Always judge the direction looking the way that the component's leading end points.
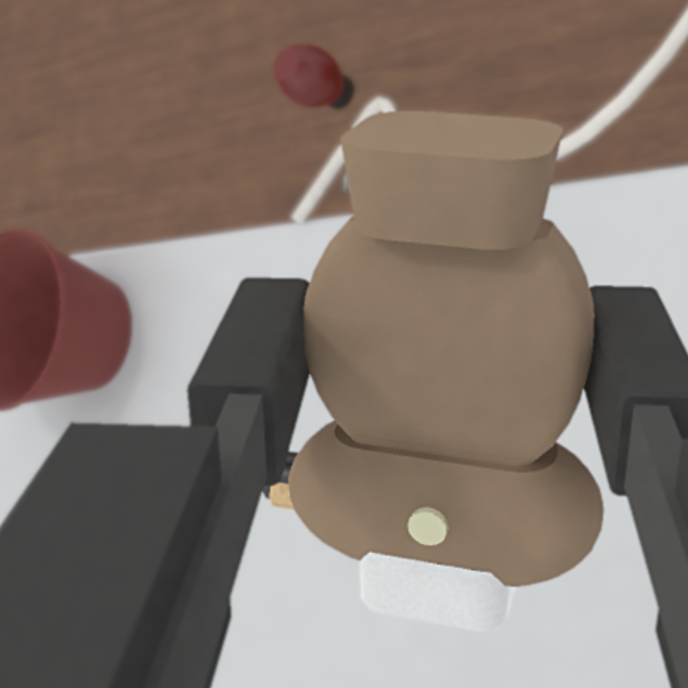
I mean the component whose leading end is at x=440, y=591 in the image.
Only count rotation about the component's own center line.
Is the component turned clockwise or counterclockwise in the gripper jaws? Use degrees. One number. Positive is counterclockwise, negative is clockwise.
-13
